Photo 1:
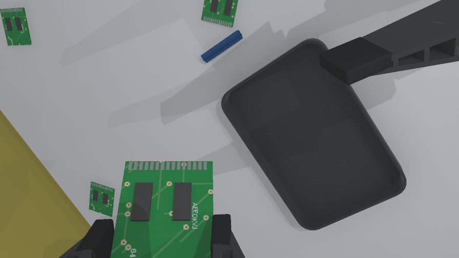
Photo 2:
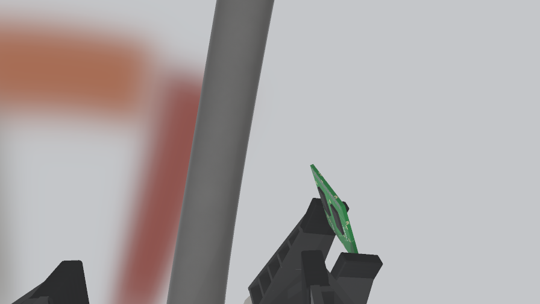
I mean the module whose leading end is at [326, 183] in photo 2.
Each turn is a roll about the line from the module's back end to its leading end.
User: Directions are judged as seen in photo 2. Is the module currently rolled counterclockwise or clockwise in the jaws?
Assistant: counterclockwise

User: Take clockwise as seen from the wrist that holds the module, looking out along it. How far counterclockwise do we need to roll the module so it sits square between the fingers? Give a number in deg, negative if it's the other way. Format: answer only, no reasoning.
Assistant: 5
